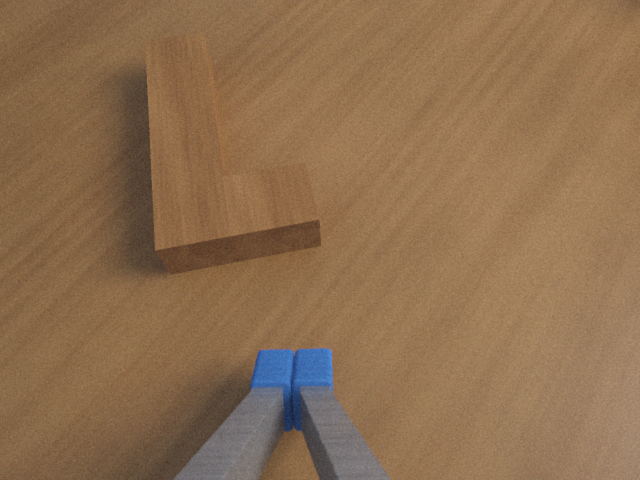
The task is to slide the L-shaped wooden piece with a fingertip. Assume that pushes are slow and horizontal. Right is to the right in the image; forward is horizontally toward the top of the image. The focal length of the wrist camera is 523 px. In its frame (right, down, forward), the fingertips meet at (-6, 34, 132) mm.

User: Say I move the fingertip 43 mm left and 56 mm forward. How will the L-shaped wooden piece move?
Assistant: It slides, and turns clockwise by about 20° (seen from above).

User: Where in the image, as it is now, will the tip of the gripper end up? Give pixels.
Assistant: (161, 194)

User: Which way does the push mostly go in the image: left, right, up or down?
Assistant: up
